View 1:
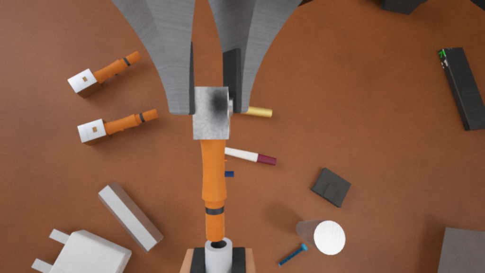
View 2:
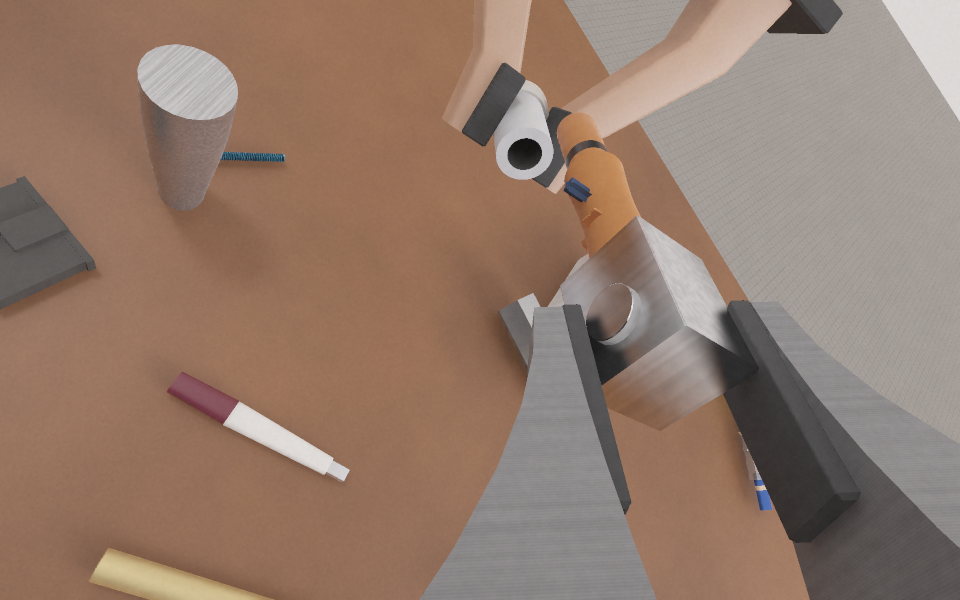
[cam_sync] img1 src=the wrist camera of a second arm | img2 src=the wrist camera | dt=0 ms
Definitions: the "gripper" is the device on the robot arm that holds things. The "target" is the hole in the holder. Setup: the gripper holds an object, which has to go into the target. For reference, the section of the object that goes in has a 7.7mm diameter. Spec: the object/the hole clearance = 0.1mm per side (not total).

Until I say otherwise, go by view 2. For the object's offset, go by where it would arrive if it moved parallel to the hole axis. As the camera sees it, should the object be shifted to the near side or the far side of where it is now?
the far side
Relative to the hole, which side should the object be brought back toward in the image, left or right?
Left
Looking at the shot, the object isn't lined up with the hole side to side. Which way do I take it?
Left
